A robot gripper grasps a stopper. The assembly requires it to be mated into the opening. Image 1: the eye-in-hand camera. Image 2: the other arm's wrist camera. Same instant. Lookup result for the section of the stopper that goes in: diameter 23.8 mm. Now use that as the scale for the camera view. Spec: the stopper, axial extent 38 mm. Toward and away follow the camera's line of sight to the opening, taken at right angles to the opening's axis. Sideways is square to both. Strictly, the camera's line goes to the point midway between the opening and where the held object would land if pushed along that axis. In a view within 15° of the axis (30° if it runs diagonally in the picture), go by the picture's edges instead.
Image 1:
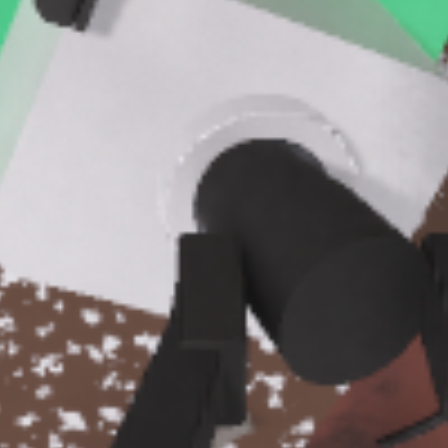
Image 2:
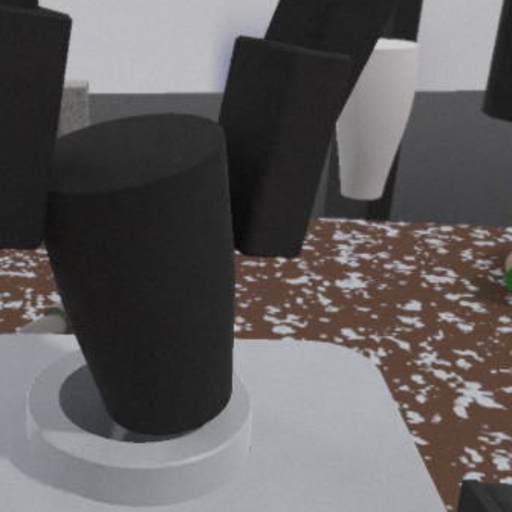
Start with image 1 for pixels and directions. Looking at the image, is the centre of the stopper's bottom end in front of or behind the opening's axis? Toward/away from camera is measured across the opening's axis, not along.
in front
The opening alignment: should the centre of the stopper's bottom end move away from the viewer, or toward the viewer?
away
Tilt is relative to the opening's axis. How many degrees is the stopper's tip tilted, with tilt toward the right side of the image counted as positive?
-10°
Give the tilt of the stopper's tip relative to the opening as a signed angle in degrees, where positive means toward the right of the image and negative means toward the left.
-10°
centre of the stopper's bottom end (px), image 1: (247, 190)
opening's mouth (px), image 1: (262, 201)
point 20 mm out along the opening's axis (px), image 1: (294, 266)
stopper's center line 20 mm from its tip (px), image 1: (302, 250)
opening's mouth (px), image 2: (137, 394)
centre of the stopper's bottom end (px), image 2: (167, 392)
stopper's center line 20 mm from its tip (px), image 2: (145, 275)
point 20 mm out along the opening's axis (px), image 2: (138, 274)
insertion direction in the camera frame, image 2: [0.02, 0.90, 0.43]
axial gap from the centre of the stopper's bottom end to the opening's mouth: 1.9 mm
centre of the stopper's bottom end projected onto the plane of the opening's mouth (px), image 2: (167, 403)
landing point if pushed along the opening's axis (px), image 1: (245, 184)
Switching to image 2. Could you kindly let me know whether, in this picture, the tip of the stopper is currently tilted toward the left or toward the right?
The tip is tilted toward the right.
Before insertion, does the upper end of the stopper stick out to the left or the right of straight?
left
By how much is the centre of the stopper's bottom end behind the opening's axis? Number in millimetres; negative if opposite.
-2.2
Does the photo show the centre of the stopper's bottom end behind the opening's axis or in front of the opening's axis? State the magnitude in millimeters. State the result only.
2.2 mm in front
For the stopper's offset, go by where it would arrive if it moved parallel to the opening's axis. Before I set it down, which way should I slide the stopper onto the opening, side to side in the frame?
Left
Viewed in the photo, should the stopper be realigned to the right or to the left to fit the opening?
Left
